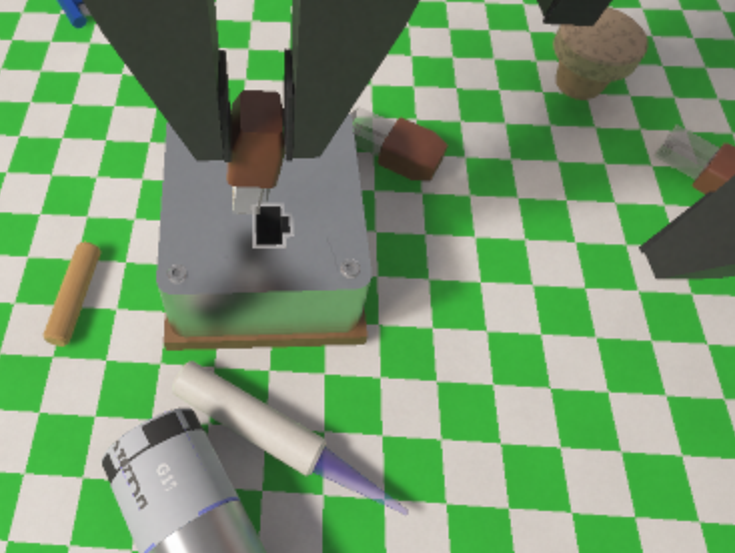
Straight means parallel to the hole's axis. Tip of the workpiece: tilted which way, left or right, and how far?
8° to the left
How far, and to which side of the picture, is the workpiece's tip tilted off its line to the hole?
8° to the left
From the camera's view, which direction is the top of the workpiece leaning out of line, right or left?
Right
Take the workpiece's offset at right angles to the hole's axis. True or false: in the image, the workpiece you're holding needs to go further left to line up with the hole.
False
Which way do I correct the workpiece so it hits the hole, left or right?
right
